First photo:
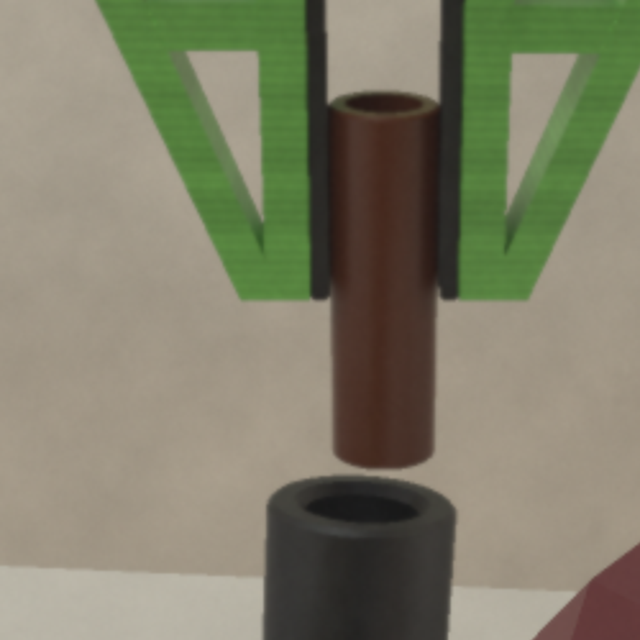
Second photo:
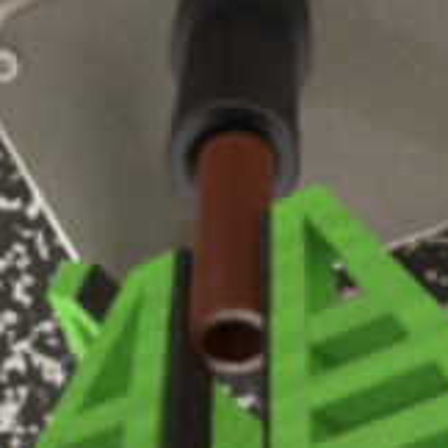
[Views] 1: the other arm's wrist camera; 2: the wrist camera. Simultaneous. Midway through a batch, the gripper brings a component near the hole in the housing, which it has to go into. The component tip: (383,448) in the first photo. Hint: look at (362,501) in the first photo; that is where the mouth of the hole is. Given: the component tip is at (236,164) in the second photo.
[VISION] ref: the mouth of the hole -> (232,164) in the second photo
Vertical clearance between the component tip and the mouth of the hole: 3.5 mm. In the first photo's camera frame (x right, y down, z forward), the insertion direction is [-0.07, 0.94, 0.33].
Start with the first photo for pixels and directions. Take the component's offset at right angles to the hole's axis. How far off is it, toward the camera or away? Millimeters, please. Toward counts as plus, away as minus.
-1.4 mm
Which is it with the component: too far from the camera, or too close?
Too far from the camera, 1.4 mm.
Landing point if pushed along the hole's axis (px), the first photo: (380,496)
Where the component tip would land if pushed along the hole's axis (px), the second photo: (237,147)
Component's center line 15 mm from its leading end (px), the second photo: (234,267)
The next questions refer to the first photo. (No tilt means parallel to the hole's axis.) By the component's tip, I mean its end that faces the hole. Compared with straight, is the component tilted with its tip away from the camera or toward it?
It's tilted with its tip away from the camera.
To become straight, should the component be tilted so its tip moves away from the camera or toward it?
It should be tilted so its tip moves toward the camera.
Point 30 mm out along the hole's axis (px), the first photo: (386,57)
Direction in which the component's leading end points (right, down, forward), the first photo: [-0.02, 0.88, 0.47]
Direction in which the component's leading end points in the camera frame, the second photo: [0.02, -0.65, 0.76]
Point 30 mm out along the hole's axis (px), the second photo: (219,341)
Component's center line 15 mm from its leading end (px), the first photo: (383,241)
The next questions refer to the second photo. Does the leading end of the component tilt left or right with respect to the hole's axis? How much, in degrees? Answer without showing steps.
Left, 2°
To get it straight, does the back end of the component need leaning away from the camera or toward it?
Toward the camera
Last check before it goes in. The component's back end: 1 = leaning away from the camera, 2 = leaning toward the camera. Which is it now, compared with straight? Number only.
1
